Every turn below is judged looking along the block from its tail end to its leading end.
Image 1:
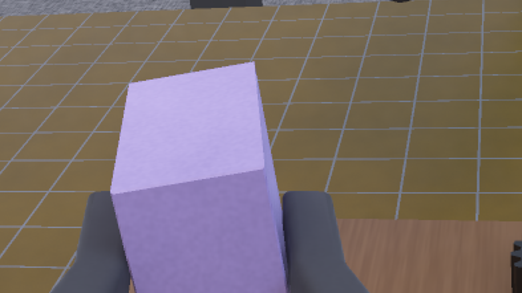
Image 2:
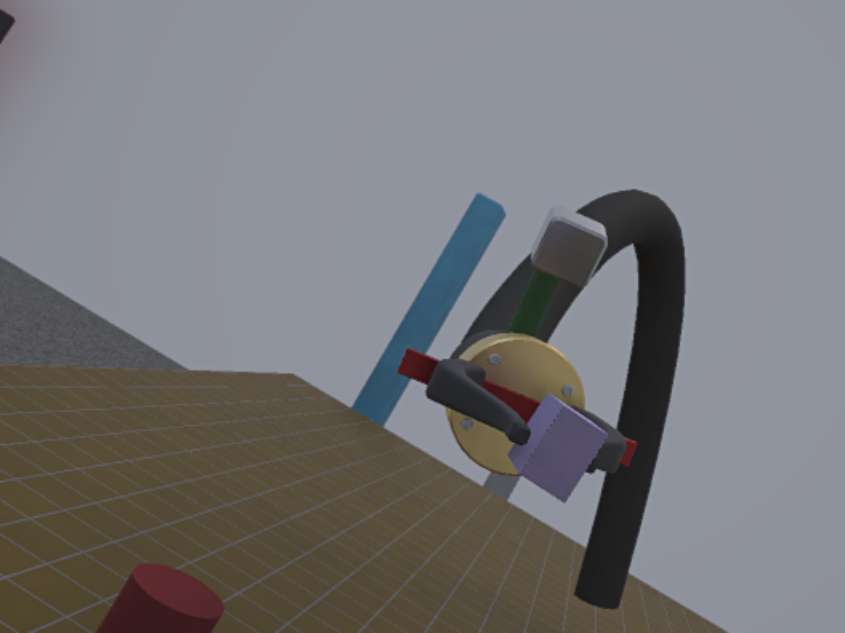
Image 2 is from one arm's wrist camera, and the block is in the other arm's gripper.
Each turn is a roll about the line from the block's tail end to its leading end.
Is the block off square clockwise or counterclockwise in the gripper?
Counterclockwise
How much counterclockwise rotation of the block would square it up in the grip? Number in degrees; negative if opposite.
-11
